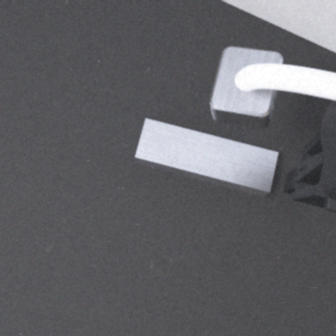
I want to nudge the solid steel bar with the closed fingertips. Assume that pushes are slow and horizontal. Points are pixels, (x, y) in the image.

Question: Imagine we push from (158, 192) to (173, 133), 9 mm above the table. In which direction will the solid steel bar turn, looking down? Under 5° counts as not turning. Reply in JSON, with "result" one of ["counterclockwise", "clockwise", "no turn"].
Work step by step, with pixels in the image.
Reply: In the image, it goes mostly up.
The center of mass is at (204, 157).
The push's line passes left of the center of mass.
Pushing up, left of the center of mass, turns it clockwise.
Answer: {"result": "clockwise"}
